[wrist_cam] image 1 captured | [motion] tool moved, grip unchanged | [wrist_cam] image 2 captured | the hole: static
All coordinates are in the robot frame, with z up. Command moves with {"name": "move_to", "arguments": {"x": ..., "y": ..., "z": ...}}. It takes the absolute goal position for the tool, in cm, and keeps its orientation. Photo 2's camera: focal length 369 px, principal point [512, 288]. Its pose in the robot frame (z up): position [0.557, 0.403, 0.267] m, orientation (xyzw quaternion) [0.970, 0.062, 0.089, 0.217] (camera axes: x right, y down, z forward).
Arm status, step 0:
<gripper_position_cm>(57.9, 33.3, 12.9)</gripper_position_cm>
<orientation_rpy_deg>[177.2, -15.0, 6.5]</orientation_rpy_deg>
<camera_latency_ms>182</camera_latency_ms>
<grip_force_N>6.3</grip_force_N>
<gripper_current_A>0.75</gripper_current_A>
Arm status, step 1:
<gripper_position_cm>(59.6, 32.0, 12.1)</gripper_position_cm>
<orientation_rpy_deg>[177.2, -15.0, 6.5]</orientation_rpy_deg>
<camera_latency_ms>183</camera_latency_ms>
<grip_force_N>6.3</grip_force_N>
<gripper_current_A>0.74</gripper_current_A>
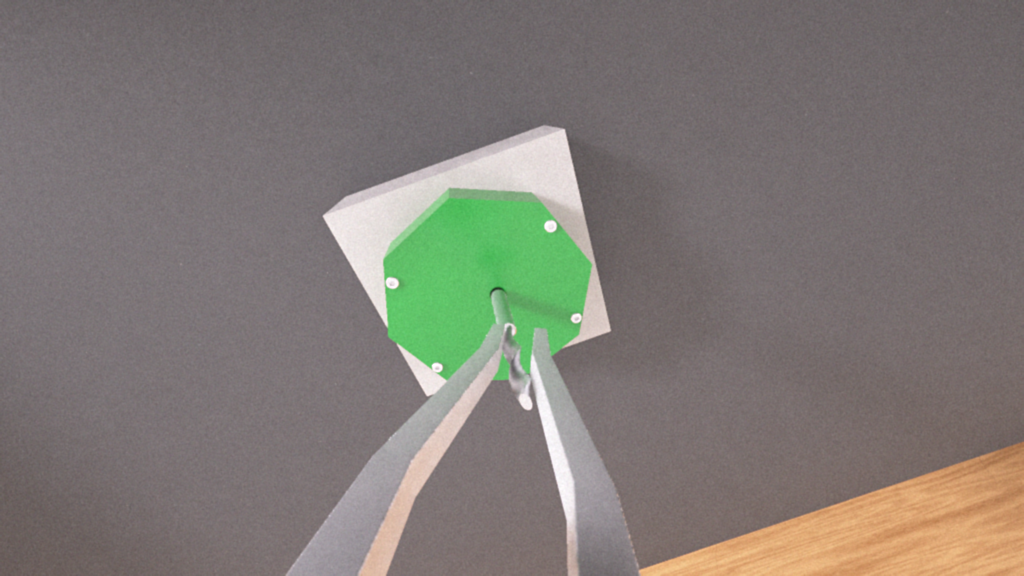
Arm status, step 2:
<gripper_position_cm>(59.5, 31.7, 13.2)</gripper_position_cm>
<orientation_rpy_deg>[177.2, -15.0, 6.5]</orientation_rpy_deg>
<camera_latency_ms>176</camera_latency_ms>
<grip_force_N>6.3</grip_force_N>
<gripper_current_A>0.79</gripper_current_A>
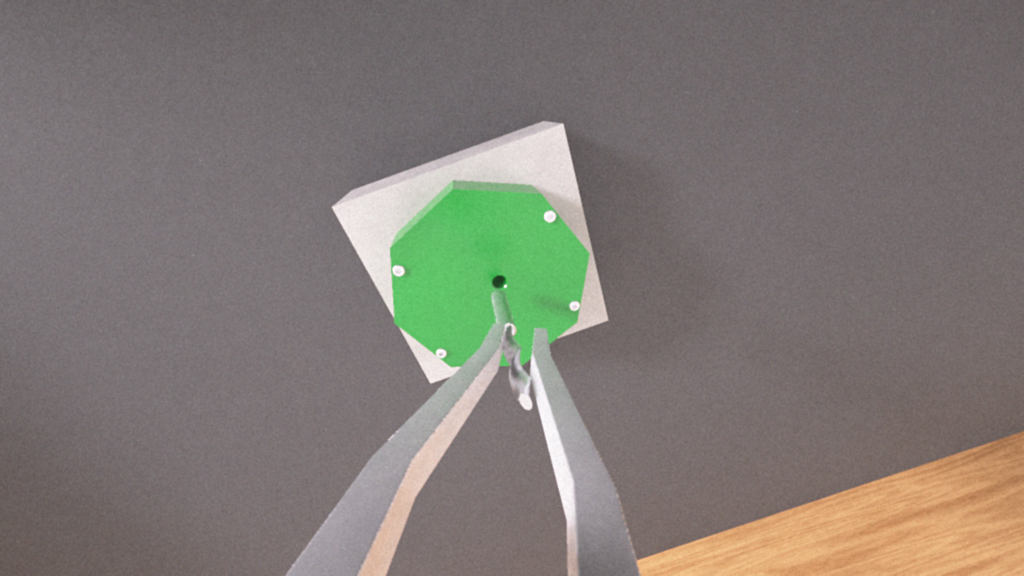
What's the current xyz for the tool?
(59.5, 31.7, 13.2)
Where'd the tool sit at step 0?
(57.9, 33.3, 12.9)
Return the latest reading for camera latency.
176 ms
